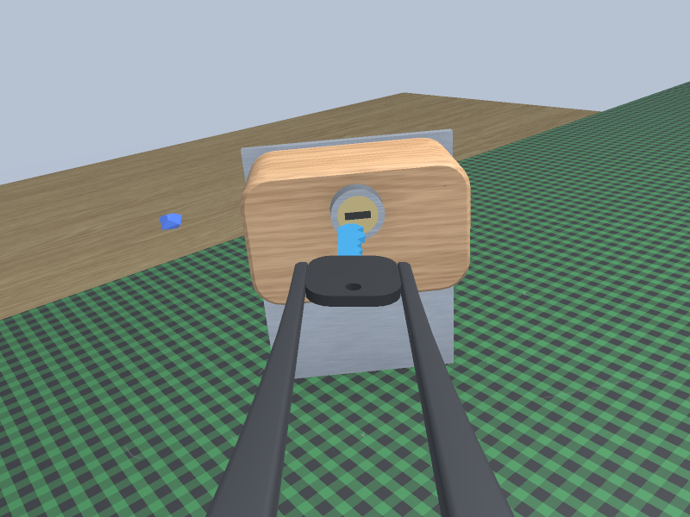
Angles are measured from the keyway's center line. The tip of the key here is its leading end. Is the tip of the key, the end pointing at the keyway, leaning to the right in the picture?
Yes
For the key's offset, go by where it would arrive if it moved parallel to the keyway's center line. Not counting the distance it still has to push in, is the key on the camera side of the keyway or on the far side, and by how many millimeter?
On the camera side, 3 mm.
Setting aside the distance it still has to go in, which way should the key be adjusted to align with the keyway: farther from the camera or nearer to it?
Farther
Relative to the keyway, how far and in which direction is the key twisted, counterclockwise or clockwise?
It's twisted 4° clockwise.
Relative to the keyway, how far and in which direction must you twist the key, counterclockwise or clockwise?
Twist it 4° counterclockwise.
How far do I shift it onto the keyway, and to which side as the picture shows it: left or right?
3 mm to the right
